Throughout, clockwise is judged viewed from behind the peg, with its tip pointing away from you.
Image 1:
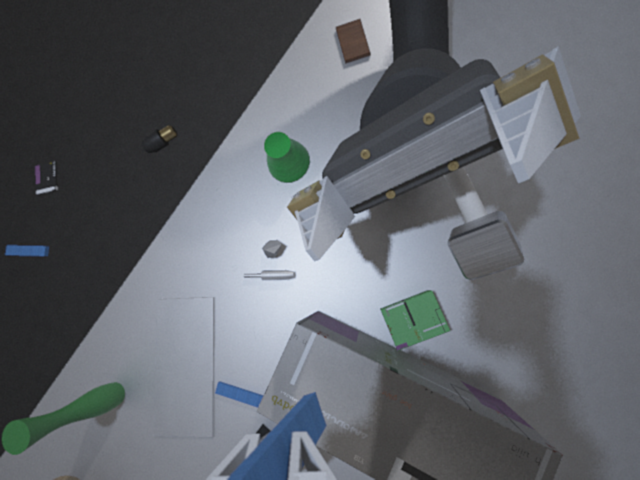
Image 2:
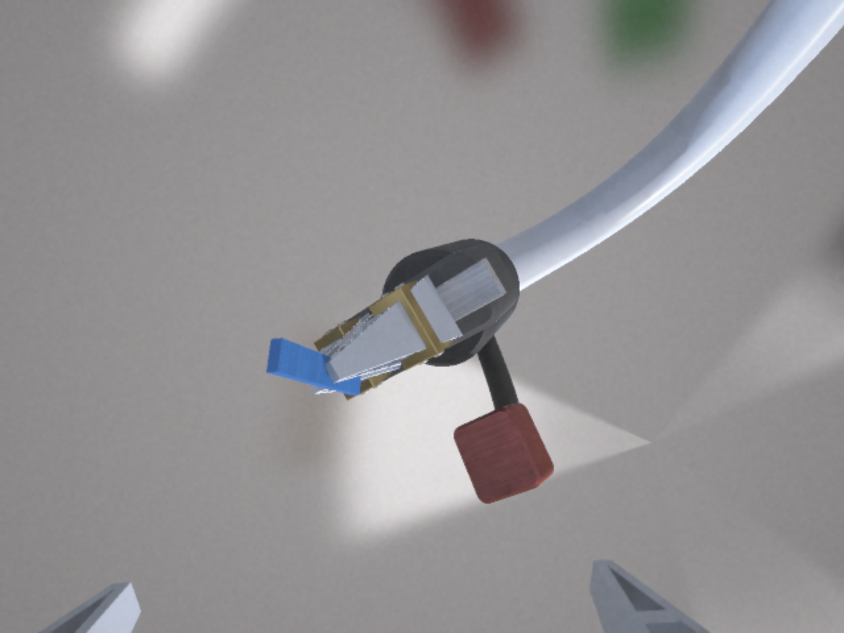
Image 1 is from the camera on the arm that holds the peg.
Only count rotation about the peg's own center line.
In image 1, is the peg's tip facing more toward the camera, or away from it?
Away
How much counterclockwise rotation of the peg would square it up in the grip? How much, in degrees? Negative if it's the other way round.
-18
